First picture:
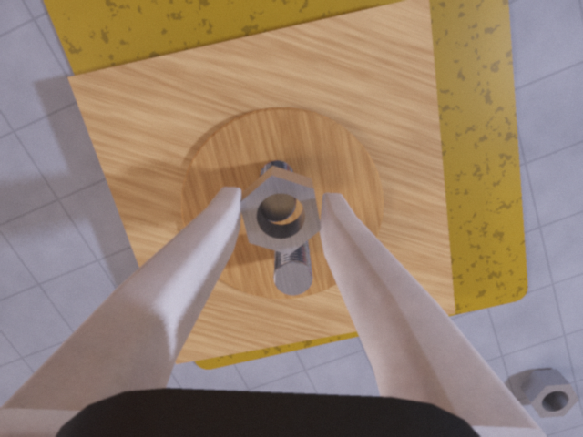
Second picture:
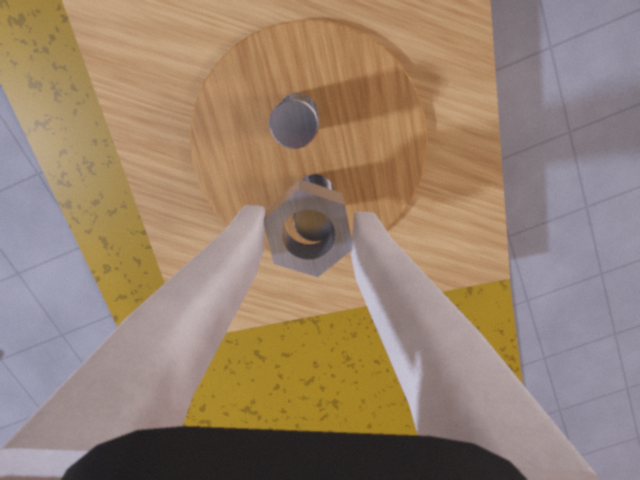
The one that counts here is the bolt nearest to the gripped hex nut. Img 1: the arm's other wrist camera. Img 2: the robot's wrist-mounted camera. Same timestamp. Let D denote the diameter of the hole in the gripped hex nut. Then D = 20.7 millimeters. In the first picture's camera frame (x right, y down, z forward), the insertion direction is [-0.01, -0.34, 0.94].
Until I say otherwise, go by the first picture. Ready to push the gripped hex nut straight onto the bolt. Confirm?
No. Move the gripped hex nut 2.8 mm left. Then push it straight on.
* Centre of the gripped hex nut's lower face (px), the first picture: (281,203)
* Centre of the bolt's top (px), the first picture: (275,203)
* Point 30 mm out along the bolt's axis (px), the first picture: (273,227)
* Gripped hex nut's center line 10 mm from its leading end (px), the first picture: (280,210)
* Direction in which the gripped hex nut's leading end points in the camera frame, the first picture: [-0.01, -0.34, 0.94]
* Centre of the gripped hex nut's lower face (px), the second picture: (309,221)
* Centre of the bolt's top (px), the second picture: (315,221)
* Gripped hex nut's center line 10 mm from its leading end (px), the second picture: (308,229)
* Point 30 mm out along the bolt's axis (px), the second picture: (315,247)
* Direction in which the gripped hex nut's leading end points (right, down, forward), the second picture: [-0.01, -0.34, 0.94]
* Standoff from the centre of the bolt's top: 0.2 mm
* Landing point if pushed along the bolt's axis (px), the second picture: (309,221)
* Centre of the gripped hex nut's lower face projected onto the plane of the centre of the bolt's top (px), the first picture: (281,203)

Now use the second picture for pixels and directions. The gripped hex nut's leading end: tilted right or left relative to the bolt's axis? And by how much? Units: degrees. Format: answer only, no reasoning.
0 degrees

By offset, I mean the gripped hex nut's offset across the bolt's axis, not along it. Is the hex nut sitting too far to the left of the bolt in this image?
Yes

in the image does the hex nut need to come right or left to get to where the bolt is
right
